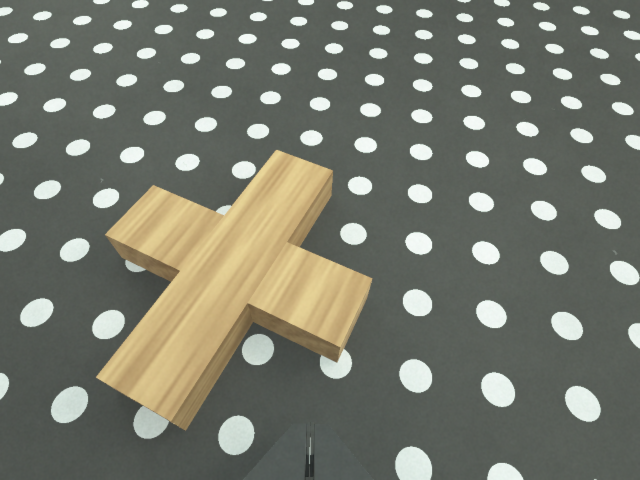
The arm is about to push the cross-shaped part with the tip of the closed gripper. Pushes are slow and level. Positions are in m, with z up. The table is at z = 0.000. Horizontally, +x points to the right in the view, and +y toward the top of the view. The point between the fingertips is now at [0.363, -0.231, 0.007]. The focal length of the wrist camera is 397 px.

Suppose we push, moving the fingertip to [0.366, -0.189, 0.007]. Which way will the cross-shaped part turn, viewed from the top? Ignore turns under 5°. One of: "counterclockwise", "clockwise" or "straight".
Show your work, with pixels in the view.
The push goes from [310, 432] to [322, 303].
In the view, it goes mostly up.
The center of mass is at [238, 267].
The push's line passes right of the center of mass.
Pushing up, right of the center of mass, turns it counterclockwise.
Answer: counterclockwise
